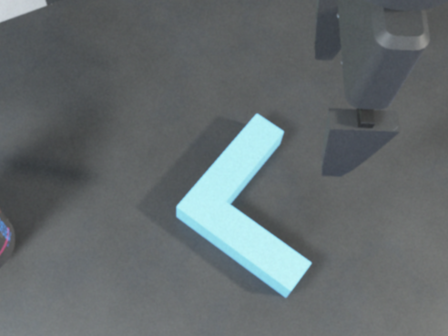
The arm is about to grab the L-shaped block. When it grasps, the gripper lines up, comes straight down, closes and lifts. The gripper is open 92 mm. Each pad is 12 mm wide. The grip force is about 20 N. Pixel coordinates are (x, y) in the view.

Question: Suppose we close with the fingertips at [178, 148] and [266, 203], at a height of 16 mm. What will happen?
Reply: It's held firmly, and lifts cleanly.
